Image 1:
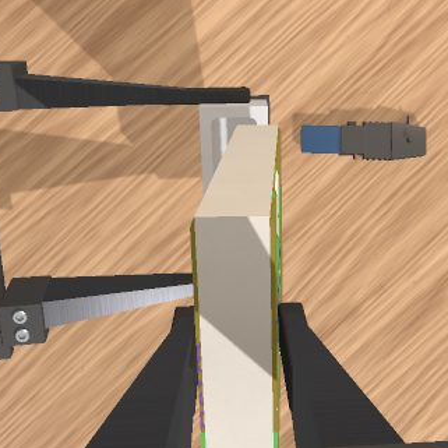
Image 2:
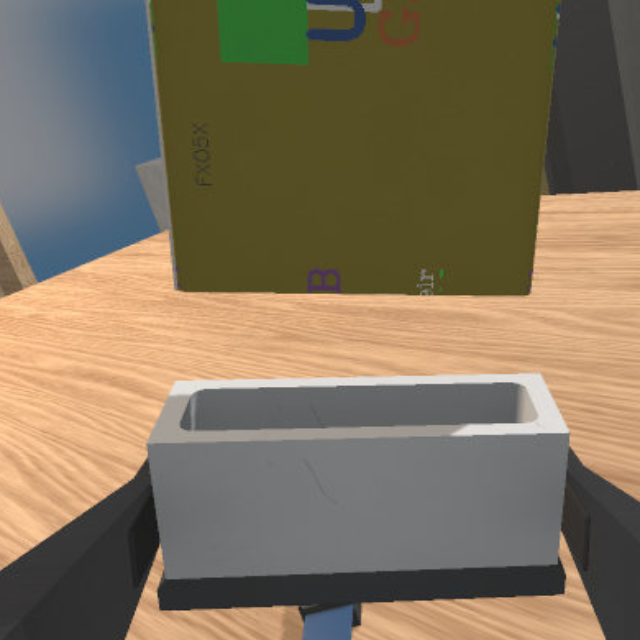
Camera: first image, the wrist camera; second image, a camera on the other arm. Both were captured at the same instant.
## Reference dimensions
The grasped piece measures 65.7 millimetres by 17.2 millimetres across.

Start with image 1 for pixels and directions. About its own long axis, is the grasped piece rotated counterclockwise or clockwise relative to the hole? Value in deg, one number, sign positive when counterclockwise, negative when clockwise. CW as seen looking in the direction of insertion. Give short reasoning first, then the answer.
Across its tip, its midline runs from (237,210) to (281,210)
Matched to the hole, that would run from (237,210) to (281,210)
So it's rolled about 0°
So: 0

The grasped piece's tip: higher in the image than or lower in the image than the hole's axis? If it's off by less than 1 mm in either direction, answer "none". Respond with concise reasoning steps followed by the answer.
Tip at (259,210), hole at (236,199)
Gap along the axis ≈ 22.7 mm
Pushed straight in, it lands at (258,197)
Its miss has a component of 1.0 px up in the image
Scale that way ≈ 2.36 px/mm
Offset = 1.0 / 2.36 = 0.4 mm
So: none

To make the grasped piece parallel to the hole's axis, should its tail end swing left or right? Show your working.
Tip at (259,210)
50 mm back along its center line: (253,250)
If it were straight, that would be at (261,247)
The difference has a component of 7.6 px left
At about 3.14 px/mm, that's 7.6 / 3.14 = 2.4 mm
Its tail end leans asin(2.4 / 50) = 3° that way, so its tip points right
So: right

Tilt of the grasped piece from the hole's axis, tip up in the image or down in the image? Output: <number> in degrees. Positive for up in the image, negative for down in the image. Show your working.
Tip at (259,210)
50 mm back along its center line: (253,250)
If it were straight, that would be at (261,247)
The difference has a component of 3.7 px down in the image
At about 3.0 px/mm, that's 3.7 / 3.0 = 1.2 mm
Its tail end leans asin(1.2 / 50) = 1° that way, so its tip points up in the image
So: +1

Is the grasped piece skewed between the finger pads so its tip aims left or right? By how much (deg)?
4 degrees right

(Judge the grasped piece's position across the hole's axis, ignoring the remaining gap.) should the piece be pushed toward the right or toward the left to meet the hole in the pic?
toward the left

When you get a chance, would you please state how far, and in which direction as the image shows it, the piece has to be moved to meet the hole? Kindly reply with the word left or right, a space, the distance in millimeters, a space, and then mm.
left 9.2 mm
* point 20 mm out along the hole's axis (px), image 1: (235,210)
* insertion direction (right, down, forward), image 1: [-0.08, -0.29, 0.95]
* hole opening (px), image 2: (361,405)
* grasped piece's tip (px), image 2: (356,278)
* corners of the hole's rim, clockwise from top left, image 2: (193,389), (523,382), (541,422), (176,431)
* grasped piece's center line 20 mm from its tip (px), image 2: (356,173)
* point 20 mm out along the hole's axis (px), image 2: (359,307)
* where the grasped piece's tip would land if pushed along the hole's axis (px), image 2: (359,385)
